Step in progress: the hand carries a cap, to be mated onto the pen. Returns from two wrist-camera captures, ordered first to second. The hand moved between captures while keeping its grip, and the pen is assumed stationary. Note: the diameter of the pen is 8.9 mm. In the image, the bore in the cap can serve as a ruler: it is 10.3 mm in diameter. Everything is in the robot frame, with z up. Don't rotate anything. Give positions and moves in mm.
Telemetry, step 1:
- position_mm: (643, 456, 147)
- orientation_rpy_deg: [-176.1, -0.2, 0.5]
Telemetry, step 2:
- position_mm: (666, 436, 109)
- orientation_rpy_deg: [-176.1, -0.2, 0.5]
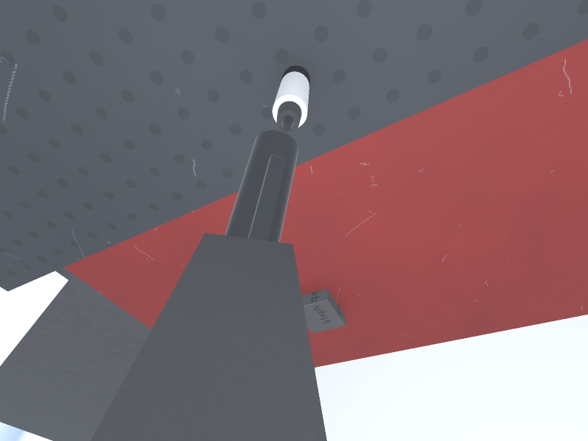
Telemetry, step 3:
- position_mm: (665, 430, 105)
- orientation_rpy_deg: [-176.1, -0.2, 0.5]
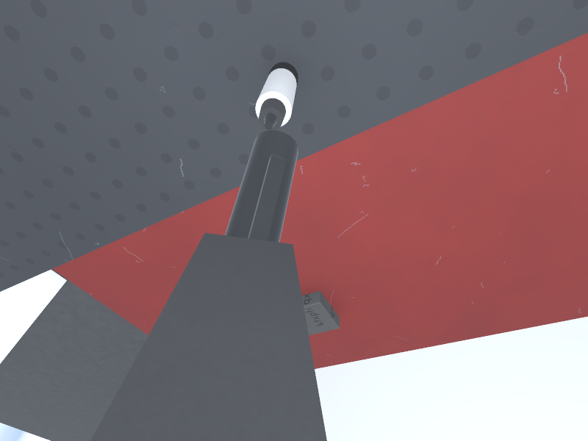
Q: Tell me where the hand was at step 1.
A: (643, 456, 147)
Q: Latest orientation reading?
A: [-176.1, -0.2, 0.5]
